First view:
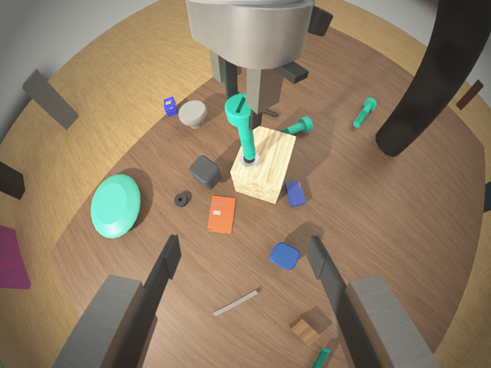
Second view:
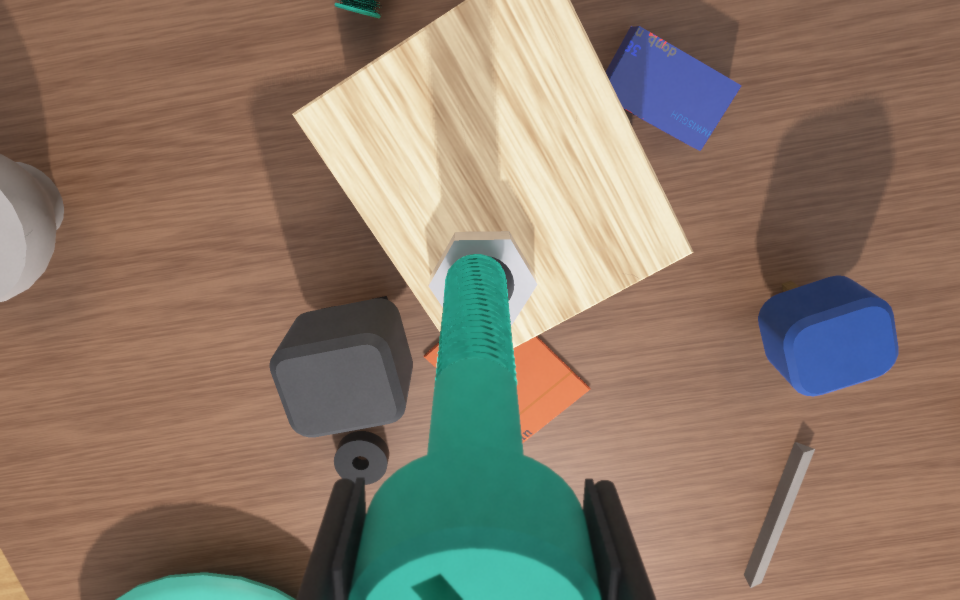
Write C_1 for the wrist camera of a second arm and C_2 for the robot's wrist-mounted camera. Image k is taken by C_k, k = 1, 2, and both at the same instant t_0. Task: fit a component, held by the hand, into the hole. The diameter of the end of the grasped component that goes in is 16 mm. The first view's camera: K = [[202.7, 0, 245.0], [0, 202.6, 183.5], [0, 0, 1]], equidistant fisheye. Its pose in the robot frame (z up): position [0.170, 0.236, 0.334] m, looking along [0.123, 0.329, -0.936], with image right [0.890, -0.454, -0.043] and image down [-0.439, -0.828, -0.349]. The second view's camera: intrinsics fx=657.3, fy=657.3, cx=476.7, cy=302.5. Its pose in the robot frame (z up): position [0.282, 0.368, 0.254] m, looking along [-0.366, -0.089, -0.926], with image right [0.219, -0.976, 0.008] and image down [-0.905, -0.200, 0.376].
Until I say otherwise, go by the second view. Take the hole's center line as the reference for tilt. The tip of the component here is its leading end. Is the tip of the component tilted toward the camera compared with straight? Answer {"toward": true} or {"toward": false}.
{"toward": true}
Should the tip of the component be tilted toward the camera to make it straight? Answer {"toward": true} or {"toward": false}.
{"toward": false}
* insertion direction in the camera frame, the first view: [0.04, 0.35, 0.94]
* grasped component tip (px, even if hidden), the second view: [476, 281]
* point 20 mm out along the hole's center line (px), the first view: [248, 150]
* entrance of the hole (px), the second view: [483, 285]
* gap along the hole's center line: 4.0 mm
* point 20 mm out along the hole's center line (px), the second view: [484, 315]
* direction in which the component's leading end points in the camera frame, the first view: [0.09, 0.32, 0.94]
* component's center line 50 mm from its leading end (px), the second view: [475, 388]
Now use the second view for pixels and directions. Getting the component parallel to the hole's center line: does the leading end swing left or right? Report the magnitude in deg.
left, 1°
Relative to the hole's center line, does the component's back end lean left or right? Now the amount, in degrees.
left, 1°
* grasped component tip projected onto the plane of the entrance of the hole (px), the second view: [476, 276]
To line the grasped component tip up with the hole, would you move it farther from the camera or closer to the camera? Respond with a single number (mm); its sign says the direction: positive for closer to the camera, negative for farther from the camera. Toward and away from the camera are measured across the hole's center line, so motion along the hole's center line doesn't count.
-2.7
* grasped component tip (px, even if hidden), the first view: [249, 154]
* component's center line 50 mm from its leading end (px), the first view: [246, 134]
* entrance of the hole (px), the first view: [249, 158]
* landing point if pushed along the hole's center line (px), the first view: [249, 156]
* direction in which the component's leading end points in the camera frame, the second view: [0.00, -0.43, 0.90]
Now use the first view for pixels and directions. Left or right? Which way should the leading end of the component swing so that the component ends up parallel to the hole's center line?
left
